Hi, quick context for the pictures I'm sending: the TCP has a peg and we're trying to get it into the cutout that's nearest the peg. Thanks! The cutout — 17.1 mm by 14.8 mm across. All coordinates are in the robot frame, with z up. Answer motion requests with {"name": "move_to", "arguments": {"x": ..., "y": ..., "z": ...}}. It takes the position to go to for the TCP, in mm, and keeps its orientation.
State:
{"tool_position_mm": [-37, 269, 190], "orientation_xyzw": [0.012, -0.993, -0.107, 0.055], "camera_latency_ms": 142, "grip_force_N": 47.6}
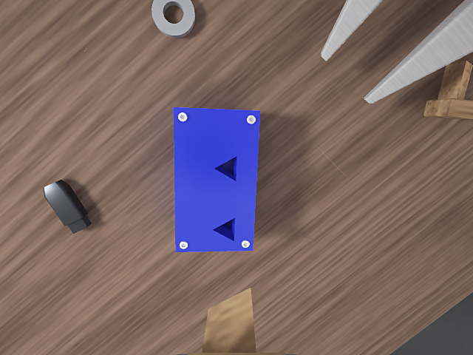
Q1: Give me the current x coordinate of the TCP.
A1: -37
